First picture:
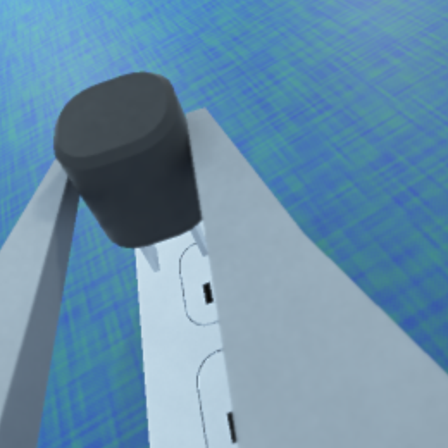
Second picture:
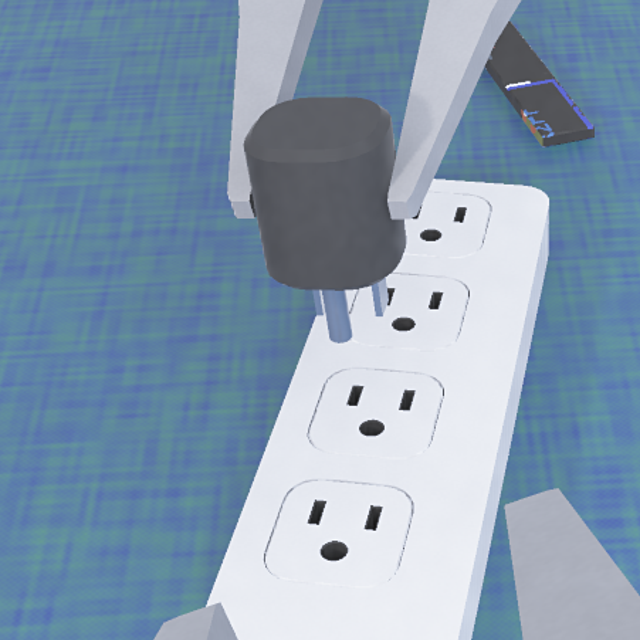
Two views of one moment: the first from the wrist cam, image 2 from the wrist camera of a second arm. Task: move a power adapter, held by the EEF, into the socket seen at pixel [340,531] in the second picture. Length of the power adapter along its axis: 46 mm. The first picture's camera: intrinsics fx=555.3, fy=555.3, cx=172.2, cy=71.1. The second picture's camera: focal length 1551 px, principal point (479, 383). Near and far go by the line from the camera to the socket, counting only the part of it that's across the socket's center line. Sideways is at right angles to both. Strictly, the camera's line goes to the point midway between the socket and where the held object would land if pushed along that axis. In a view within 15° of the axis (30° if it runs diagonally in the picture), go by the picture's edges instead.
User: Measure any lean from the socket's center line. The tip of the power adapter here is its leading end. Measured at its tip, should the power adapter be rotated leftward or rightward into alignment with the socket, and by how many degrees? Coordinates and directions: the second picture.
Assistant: Leftward, 3°
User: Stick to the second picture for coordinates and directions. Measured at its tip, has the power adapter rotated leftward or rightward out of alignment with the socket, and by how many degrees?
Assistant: Rightward, 3°
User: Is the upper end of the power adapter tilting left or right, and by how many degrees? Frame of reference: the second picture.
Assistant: Left, 3 degrees
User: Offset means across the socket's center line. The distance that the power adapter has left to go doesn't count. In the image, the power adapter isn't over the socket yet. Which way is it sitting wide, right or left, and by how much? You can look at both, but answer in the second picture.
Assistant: Right, 5.5 mm
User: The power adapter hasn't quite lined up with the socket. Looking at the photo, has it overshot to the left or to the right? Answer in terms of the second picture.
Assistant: It has overshot to the right.
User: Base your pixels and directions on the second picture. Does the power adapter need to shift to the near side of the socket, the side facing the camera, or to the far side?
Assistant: near
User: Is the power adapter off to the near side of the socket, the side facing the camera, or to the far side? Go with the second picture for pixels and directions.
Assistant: far
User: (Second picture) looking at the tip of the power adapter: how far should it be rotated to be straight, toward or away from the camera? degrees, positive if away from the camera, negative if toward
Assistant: +5°
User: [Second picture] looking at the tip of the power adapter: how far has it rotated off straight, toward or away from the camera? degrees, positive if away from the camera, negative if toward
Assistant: -5°
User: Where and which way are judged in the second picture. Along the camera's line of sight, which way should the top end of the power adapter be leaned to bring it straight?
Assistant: Toward the camera
